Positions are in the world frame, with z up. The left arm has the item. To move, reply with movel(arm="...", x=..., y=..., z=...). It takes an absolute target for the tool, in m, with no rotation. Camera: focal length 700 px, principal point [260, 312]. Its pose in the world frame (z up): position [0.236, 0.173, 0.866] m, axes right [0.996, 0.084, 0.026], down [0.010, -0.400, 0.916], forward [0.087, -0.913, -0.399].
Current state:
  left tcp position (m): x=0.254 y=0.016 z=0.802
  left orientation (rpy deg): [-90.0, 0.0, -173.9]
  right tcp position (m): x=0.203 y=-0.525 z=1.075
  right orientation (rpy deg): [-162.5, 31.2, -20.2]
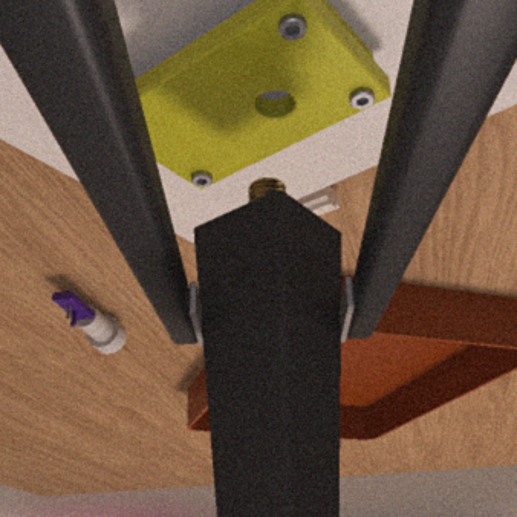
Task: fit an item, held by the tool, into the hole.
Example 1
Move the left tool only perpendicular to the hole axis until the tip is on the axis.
movel(arm="left", x=0.256, y=0.025, z=0.802)
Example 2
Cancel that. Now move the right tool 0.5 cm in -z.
movel(arm="right", x=0.203, y=-0.525, z=1.070)
